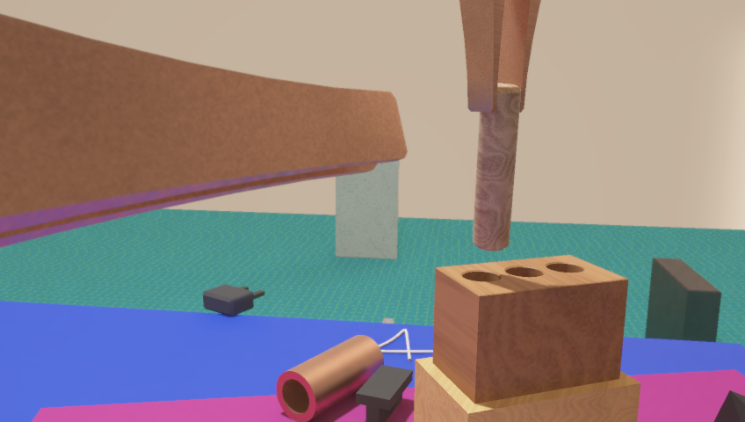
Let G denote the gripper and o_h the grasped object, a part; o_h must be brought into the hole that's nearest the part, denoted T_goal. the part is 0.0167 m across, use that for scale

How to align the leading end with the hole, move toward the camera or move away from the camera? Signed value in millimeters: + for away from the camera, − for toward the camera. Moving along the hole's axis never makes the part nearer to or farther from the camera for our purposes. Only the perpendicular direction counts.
2.7
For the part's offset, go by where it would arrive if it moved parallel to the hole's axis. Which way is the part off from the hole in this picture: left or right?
right
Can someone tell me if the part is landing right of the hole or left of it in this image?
It's landing right of it.
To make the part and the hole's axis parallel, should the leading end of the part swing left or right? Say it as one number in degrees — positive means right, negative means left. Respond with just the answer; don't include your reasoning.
1
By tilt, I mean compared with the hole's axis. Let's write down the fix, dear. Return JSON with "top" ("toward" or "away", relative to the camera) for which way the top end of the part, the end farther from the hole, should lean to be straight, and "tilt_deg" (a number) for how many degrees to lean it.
{"top": "away", "tilt_deg": 11}
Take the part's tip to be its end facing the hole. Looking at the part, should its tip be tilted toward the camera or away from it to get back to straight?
toward
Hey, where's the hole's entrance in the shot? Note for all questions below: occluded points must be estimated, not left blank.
(481,275)
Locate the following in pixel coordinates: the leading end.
(490,244)
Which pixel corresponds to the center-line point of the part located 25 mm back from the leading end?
(493,193)
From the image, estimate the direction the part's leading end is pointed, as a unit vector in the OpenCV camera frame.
[0.01, 0.93, 0.38]
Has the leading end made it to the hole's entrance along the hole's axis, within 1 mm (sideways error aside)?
No
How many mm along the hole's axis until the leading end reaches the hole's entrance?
16.1 mm
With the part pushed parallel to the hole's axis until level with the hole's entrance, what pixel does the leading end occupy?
(489,277)
